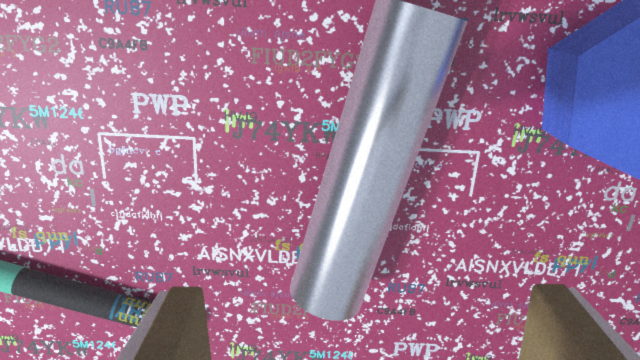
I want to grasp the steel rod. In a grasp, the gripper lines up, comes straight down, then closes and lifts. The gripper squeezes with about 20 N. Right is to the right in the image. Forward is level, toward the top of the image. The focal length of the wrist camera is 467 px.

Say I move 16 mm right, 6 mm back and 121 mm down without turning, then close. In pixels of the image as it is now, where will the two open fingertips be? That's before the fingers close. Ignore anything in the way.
(297, 172) and (454, 171)

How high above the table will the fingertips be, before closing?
23 mm

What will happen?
It slips out of the fingers as they lift.
